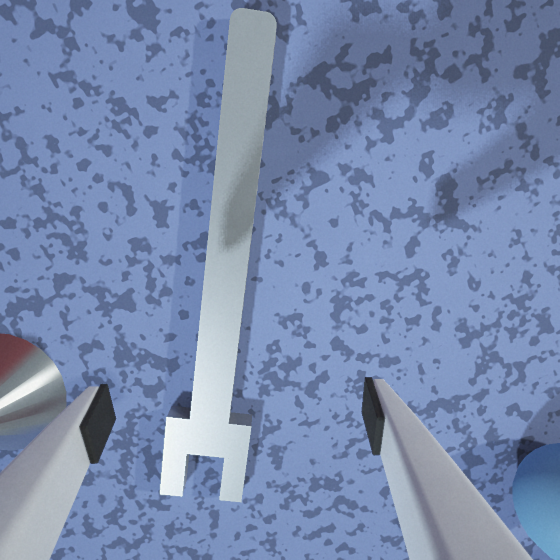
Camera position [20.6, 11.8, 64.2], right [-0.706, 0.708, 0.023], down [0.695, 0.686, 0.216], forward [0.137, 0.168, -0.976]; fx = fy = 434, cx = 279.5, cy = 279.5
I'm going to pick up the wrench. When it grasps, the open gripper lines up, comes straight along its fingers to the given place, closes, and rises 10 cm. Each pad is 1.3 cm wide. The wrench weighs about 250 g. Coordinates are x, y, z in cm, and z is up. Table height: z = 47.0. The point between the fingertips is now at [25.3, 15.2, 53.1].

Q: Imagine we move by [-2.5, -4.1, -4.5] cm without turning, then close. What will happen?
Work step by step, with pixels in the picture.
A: Open fingertips: [113, 217] and [308, 213]
Their height above the table: 1.7 cm
Way in: clear.
Between the pads: nothing. They close 0.6 cm short of it.
Answer: The fingers miss it, and close on air.

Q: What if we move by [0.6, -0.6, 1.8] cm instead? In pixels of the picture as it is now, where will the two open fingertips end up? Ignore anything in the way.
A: [47, 439] and [342, 430]

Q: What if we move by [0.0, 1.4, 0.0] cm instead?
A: [152, 433] and [397, 426]

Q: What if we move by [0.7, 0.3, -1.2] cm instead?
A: [119, 403] and [344, 397]

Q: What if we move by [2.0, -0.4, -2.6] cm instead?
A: [93, 394] and [295, 389]
